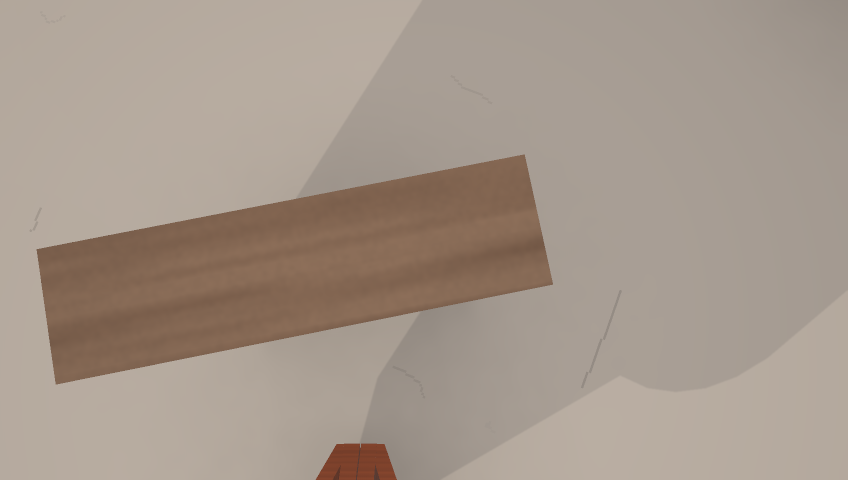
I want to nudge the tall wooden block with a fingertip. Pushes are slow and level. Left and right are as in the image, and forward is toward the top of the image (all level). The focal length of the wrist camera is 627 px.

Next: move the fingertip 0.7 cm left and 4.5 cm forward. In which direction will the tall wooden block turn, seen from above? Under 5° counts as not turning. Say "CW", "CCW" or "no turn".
CW

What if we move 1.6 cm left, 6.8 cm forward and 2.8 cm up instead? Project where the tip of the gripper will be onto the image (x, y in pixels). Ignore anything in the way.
(243, 74)
